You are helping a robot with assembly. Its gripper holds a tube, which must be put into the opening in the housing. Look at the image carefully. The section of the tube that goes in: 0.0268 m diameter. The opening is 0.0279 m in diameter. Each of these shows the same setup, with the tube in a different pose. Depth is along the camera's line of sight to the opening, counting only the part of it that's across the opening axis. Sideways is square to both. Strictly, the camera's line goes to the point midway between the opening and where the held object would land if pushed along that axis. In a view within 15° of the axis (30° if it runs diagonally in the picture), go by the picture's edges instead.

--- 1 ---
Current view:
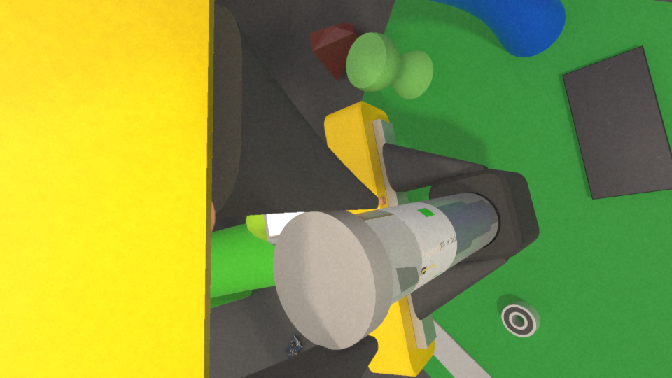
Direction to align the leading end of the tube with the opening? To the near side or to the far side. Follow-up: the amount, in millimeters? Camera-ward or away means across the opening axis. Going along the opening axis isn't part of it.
0.3 mm to the far side
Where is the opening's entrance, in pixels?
(469, 220)
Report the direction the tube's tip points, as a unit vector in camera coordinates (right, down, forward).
[0.64, -0.06, 0.77]

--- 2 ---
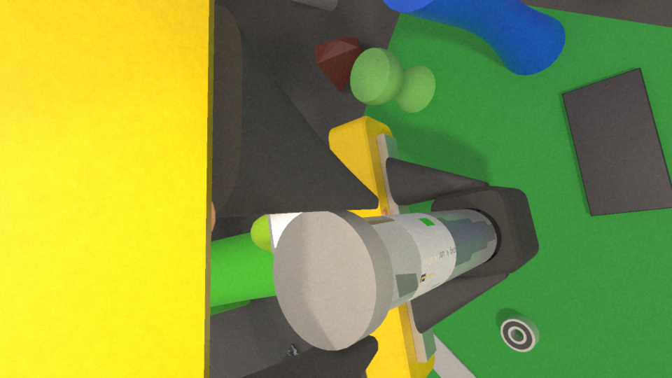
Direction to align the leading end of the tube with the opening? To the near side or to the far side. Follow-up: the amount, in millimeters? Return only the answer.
0.0 mm
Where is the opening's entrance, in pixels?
(470, 236)
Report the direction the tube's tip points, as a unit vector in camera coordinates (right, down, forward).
[0.63, 0.02, 0.77]

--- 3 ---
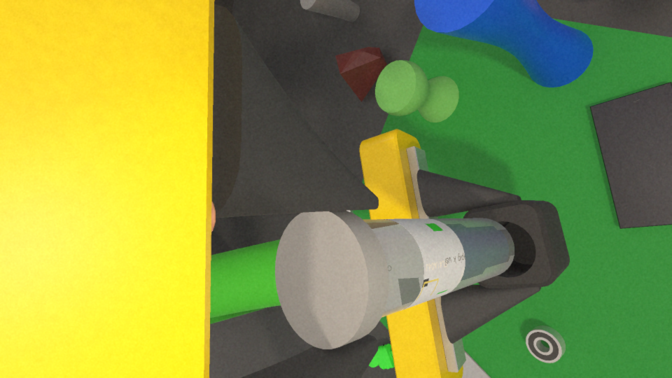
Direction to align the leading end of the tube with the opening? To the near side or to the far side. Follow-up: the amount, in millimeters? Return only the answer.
2.2 mm to the near side
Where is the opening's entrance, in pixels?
(504, 249)
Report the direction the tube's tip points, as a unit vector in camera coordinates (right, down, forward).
[0.69, 0.06, 0.72]

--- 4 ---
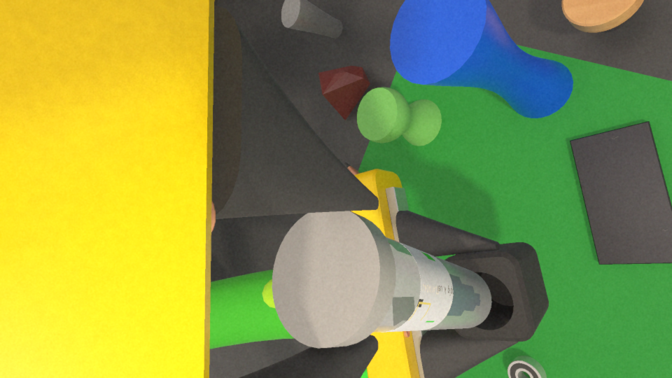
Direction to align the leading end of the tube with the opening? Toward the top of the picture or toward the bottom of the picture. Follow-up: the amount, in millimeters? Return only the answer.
3.8 mm down
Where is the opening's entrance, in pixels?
(482, 300)
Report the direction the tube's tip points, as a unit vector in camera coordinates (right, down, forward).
[0.60, 0.30, 0.75]

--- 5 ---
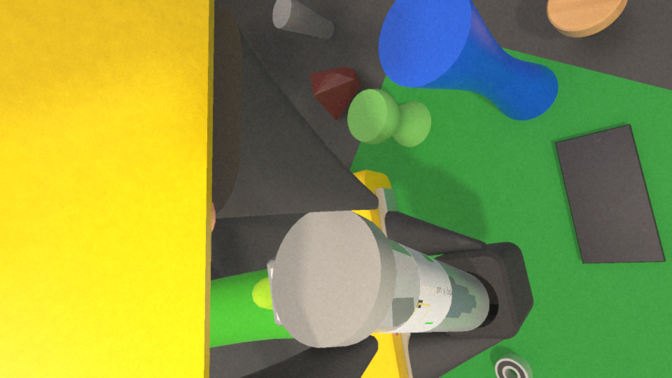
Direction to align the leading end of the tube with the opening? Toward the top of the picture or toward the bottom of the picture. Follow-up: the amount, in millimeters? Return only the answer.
2.8 mm down
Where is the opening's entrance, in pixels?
(468, 299)
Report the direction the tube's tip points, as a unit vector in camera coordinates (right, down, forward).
[0.59, 0.31, 0.75]

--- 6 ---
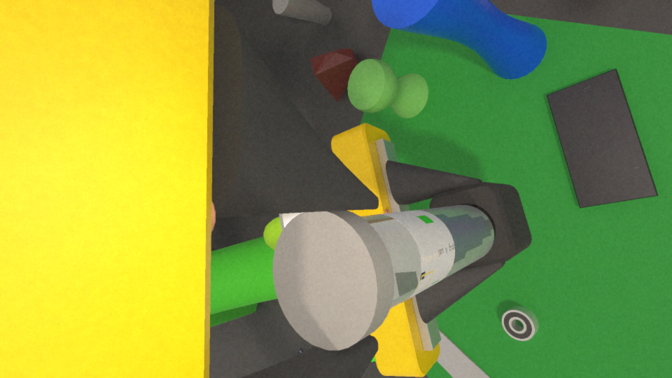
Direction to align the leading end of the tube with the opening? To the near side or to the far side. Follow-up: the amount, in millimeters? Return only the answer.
4.5 mm to the far side
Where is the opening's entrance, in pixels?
(467, 229)
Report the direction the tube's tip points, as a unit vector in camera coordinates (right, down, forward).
[0.62, 0.00, 0.78]
